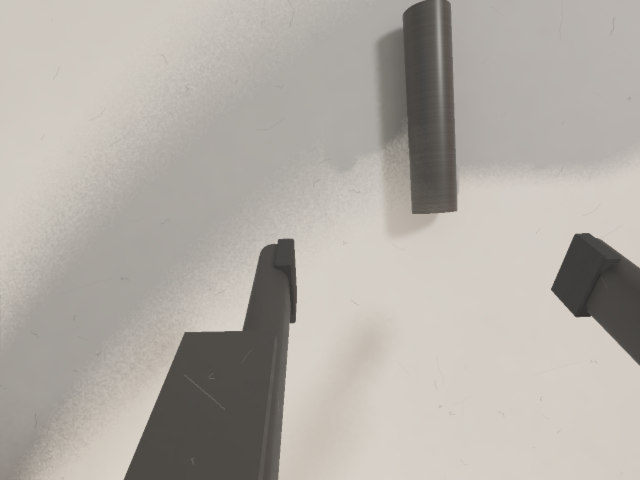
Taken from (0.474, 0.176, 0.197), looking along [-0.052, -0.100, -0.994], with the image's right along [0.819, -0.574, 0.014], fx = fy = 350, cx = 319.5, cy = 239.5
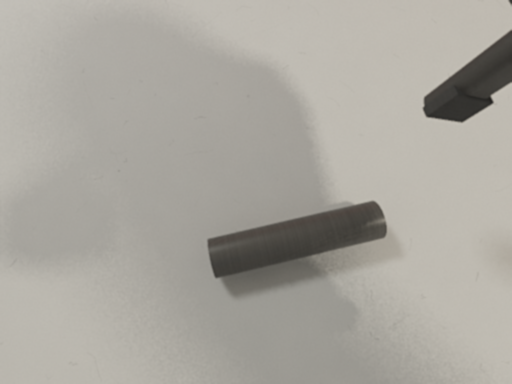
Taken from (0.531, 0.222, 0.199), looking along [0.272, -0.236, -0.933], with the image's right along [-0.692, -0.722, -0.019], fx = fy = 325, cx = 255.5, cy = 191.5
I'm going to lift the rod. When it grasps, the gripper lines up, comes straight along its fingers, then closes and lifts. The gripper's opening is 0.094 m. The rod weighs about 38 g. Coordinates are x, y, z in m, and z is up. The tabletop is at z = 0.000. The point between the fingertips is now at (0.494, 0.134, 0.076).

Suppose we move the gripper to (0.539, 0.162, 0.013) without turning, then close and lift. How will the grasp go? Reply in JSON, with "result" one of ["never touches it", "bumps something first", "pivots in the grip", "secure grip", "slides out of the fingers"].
{"result": "secure grip"}

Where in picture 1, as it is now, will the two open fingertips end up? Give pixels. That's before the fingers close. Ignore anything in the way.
(342, 151) and (523, 149)

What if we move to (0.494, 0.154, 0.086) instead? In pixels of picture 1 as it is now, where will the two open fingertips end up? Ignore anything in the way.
(258, 224) and (553, 219)

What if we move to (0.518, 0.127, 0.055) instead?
(357, 239) and (584, 235)

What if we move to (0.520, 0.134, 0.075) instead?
(356, 225) and (623, 220)

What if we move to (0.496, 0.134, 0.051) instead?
(303, 253) and (525, 249)

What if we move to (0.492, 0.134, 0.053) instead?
(294, 260) and (518, 256)

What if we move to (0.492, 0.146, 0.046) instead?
(281, 236) and (496, 232)

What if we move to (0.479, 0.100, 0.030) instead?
(316, 323) and (505, 319)

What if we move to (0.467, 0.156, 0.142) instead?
(56, 331) and (631, 319)
